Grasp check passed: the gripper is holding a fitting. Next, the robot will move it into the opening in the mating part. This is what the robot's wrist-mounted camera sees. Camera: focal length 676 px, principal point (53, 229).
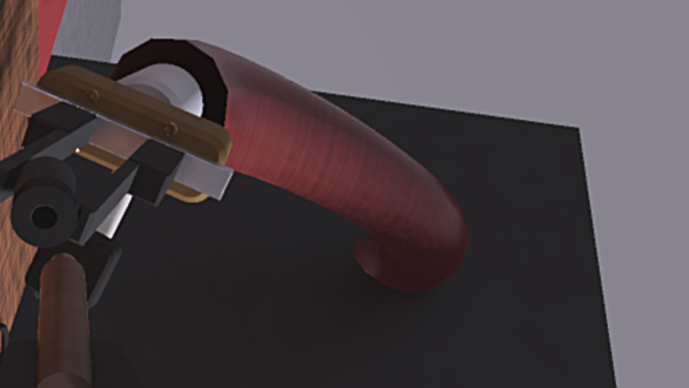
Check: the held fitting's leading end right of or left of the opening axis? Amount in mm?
Right, 4.7 mm
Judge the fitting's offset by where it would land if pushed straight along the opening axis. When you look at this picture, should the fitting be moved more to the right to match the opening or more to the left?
left
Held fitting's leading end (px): (62, 264)
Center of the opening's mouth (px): (44, 217)
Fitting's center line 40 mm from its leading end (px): (64, 374)
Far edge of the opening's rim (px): (43, 229)
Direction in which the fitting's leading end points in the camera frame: [0.01, -0.42, 0.91]
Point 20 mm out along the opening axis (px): (42, 252)
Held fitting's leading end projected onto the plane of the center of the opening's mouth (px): (62, 216)
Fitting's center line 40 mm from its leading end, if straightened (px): (64, 374)
